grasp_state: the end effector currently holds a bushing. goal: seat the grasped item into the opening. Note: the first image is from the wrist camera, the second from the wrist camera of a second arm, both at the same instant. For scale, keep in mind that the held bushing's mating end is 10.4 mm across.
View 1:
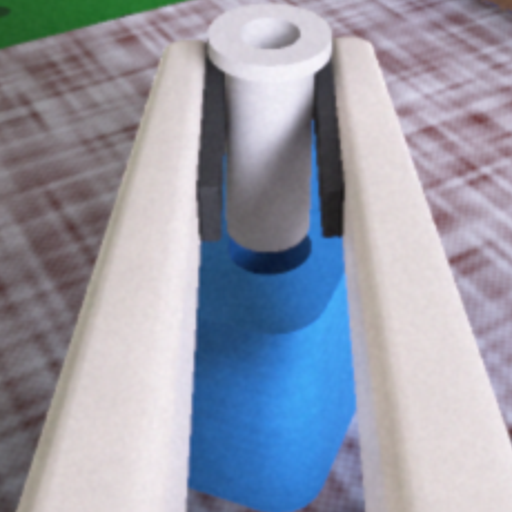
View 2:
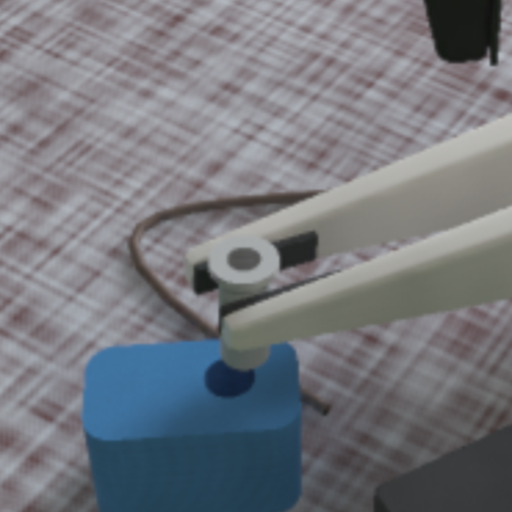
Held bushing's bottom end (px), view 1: (268, 223)
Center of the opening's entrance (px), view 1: (270, 246)
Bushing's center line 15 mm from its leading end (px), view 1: (269, 125)
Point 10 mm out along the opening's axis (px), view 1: (269, 184)
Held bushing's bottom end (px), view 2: (245, 351)
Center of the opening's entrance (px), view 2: (229, 377)
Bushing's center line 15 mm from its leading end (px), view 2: (244, 302)
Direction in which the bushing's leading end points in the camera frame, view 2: [-0.09, 0.76, 0.65]
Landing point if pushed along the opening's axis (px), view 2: (246, 371)
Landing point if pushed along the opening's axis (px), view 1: (268, 266)
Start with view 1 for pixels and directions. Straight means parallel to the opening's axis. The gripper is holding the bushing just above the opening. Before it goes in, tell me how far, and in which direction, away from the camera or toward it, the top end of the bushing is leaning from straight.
2 degrees, toward the camera
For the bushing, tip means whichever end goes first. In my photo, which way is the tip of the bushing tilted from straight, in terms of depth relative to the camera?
Away from the camera
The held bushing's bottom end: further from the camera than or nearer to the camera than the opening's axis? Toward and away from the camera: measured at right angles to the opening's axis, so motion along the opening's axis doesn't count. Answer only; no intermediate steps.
Nearer
